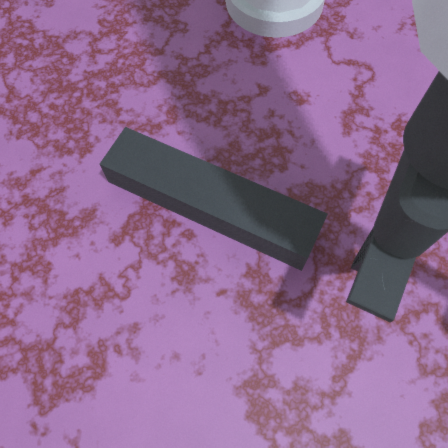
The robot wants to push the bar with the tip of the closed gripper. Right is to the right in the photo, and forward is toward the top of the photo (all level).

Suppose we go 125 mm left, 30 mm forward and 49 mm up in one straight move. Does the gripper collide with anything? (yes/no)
yes
